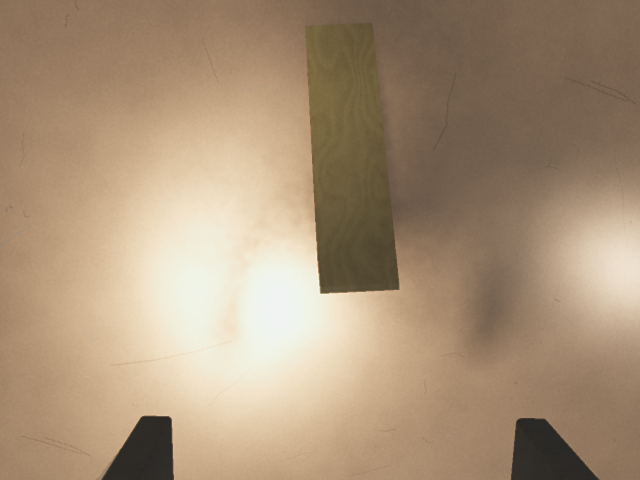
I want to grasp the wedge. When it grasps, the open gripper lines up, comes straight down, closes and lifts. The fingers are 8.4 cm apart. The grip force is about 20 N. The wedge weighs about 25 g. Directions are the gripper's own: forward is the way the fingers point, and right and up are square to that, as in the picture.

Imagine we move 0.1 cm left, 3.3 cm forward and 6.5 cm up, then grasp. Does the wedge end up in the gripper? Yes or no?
Yes

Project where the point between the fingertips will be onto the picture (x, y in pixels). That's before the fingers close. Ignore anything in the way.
[339, 190]

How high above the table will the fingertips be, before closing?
3.1 cm

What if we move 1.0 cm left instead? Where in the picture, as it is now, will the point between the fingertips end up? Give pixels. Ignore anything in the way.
[304, 464]
